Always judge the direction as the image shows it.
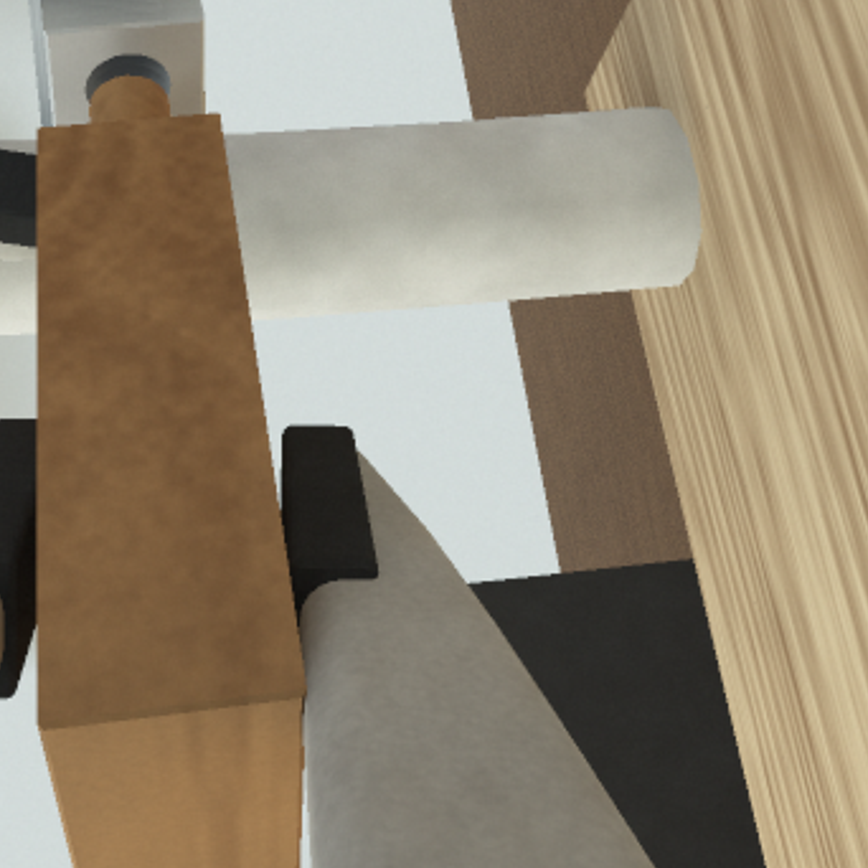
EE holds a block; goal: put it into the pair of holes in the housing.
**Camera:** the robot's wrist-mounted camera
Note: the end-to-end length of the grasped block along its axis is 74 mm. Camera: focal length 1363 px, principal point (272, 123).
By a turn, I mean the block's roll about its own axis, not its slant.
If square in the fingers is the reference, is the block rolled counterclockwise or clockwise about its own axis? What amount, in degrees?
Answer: counterclockwise, 2 degrees
